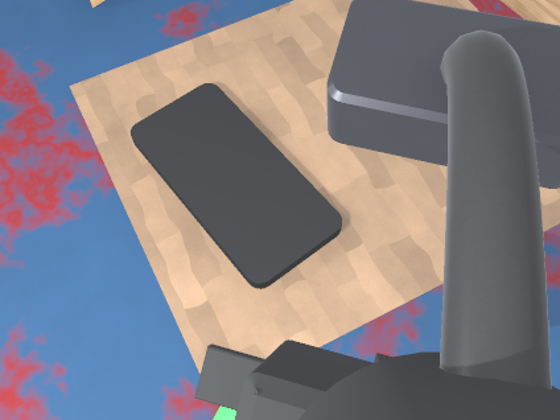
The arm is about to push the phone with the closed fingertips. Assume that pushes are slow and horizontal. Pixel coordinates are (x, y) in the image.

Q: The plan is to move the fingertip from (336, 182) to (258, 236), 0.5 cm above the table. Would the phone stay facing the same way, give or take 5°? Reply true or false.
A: false
